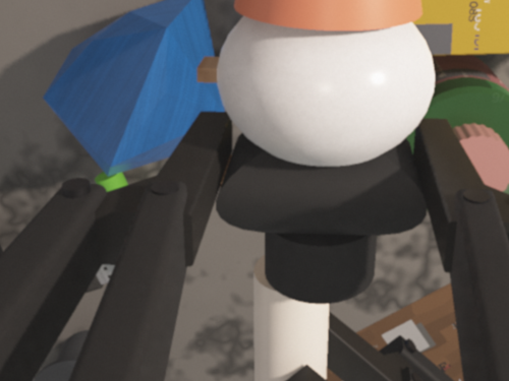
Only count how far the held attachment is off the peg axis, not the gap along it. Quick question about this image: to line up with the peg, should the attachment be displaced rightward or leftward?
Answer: It should be displaced leftward.

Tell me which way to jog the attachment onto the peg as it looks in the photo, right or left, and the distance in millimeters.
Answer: Left, 7 millimeters

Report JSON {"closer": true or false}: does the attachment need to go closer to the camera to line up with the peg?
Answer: {"closer": false}
